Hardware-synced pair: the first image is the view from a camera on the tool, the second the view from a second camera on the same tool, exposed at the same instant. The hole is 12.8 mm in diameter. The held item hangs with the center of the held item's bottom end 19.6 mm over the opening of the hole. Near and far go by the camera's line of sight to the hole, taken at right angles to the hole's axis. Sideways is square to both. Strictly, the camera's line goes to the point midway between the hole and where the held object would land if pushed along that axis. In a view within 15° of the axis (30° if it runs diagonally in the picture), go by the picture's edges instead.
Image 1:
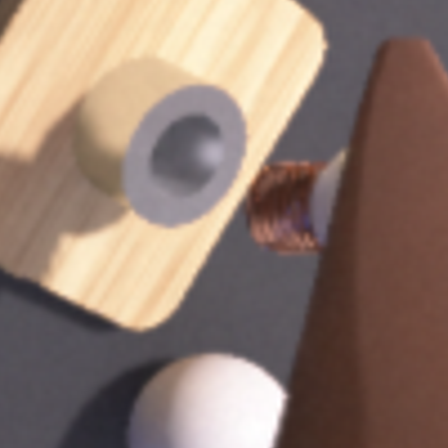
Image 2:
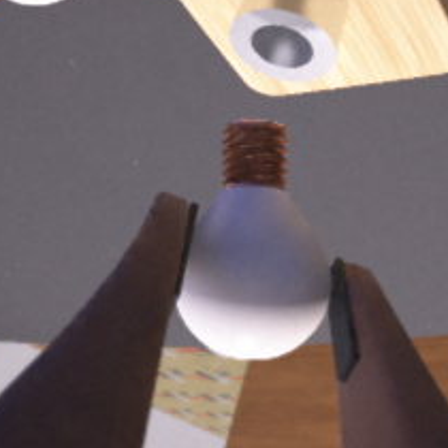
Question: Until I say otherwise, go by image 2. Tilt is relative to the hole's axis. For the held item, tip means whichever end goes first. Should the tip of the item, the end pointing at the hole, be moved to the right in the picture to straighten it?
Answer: Yes
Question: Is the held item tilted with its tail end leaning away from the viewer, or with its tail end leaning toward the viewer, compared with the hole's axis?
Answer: away
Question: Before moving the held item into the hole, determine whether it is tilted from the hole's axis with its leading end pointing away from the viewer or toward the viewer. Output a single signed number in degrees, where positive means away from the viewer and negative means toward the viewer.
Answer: -15
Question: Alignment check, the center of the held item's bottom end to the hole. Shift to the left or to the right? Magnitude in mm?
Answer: 0.0 mm
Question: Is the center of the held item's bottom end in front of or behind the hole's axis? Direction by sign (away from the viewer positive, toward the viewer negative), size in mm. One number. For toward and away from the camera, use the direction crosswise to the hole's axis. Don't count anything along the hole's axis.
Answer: 0.1
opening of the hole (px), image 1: [186, 156]
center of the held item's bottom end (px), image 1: [273, 207]
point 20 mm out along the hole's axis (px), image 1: [274, 208]
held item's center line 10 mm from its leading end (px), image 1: [330, 208]
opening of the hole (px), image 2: [281, 47]
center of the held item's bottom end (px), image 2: [255, 128]
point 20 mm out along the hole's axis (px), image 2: [254, 130]
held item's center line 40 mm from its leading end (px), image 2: [251, 352]
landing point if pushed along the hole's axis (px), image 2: [281, 47]
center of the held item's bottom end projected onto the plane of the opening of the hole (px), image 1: [187, 156]
